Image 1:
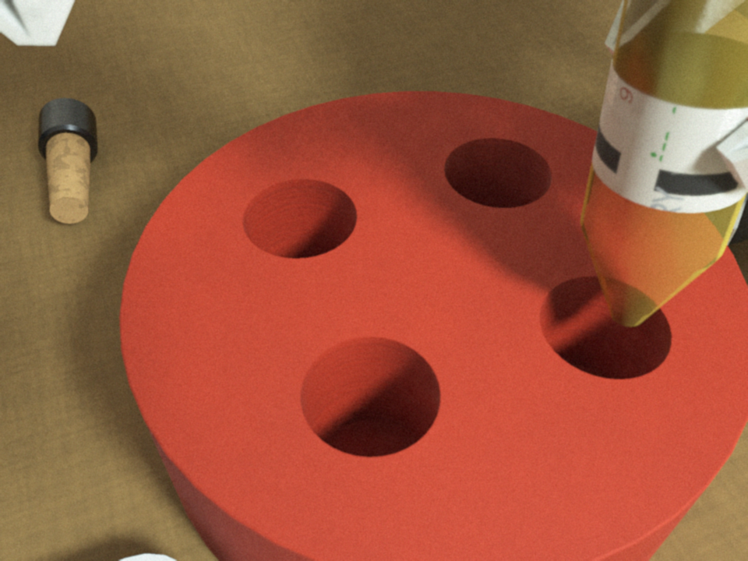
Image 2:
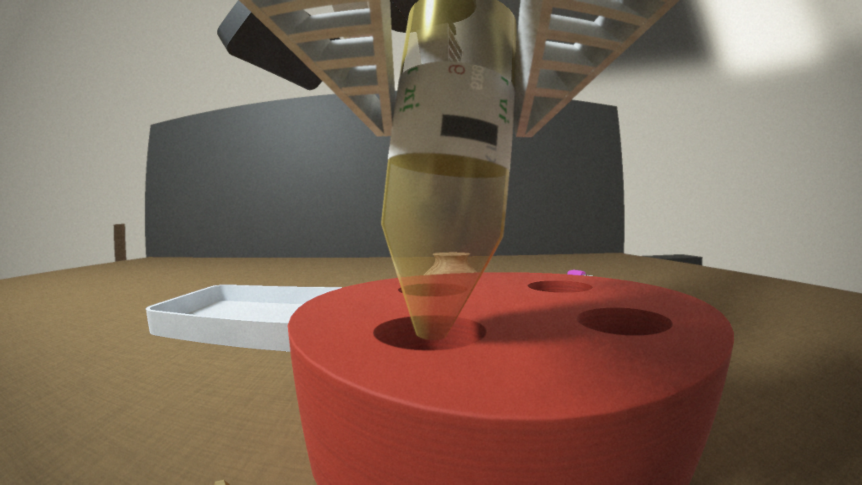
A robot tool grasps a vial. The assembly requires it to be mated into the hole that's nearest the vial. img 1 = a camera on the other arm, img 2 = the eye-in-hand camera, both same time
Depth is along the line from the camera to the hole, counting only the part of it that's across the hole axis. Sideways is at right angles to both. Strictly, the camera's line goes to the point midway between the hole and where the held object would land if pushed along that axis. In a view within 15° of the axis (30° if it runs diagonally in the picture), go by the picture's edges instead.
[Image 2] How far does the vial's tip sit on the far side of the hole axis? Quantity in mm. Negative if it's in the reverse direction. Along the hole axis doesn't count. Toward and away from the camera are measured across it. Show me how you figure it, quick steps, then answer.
Image 2: lower end at [431, 335], hole at [429, 330]
Image 1: lower end at [626, 315], hole at [604, 324]
Let g be the gap along the axis, d the offset away from image 2's camera, and s the offset to the right in image 2
s ≈ 0.3 mm
In image 2 it looks -1.1 mm out along the axis: 0.95 g + 0.31 d = -1.1
In image 1 it looks 3.3 mm out along the axis: 0.66 g - 0.56 d + 0.5 s = 3.3
Solving: g = 0.5 mm, d = -5.0 mm
Answer: -5.0
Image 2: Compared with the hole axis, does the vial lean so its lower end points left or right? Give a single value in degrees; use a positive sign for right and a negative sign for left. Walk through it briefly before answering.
Lower end at [431, 335]
50 mm back along its center line: [455, 97]
If it were straight, that would be at [428, 96]
The difference has a component of 26.8 px right
At about 4.78 px/mm, that's 26.8 / 4.78 = 5.6 mm
Its top leans asin(5.6 / 50) = 6° that way, so its lower end points left
Answer: -6
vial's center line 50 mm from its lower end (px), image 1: [694, 81]
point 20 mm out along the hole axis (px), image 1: [633, 254]
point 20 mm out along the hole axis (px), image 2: [428, 240]
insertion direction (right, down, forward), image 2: [0.01, 1.00, 0.05]
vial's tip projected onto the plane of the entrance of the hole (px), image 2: [431, 337]
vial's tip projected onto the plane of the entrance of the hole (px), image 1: [625, 316]
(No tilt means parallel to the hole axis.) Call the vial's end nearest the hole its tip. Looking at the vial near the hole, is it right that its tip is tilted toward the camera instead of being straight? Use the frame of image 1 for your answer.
Yes
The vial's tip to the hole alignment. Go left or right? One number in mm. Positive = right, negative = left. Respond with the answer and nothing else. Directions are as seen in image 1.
-3.0
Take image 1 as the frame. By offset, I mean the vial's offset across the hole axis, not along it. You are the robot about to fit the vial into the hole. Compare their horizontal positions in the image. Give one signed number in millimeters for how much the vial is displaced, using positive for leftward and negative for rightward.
-3.0 mm
